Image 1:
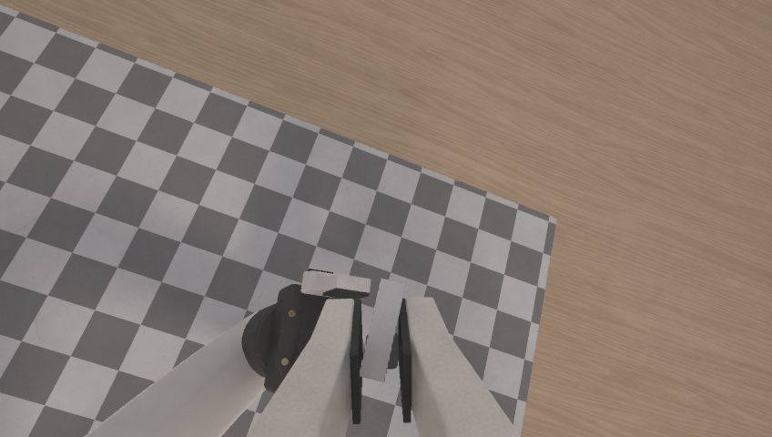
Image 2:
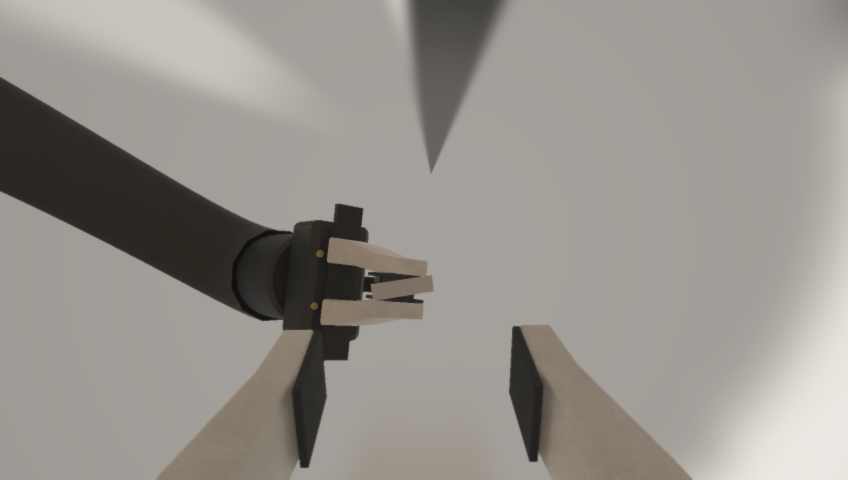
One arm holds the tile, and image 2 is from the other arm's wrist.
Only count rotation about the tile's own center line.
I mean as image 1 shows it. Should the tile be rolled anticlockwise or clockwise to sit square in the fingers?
Anticlockwise

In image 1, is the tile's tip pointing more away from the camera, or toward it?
Away

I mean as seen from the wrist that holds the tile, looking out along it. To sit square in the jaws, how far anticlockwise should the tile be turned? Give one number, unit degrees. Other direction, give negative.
14

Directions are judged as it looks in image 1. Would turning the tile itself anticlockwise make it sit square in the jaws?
Yes

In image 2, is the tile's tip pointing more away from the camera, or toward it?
Toward

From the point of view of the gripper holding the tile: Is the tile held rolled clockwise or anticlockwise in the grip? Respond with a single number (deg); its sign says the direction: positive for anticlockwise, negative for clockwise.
-14
